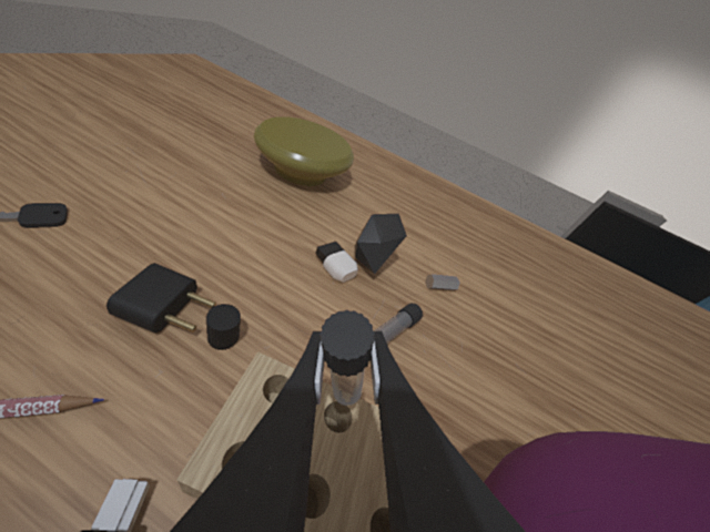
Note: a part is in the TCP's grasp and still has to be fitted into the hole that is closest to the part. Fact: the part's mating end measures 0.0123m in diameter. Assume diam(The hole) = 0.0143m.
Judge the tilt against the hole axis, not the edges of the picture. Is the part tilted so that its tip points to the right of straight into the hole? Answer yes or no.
yes
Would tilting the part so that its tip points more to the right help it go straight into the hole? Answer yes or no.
no
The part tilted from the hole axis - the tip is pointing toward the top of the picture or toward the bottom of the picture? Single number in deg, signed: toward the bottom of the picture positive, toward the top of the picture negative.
-7
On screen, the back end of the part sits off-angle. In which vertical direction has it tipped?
Down
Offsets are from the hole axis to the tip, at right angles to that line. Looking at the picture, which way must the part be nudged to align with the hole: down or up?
Down
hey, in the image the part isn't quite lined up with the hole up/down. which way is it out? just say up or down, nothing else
up
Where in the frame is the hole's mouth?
(338, 416)
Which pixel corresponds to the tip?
(347, 390)
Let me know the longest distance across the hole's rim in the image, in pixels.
32 px
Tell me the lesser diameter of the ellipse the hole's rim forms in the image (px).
28 px
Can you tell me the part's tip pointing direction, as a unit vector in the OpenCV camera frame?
[0.00, 0.63, 0.77]
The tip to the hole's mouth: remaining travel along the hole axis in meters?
0.0273 m
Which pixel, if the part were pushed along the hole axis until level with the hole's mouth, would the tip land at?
(331, 413)
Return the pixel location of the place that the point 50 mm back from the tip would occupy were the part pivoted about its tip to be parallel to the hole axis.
(394, 323)
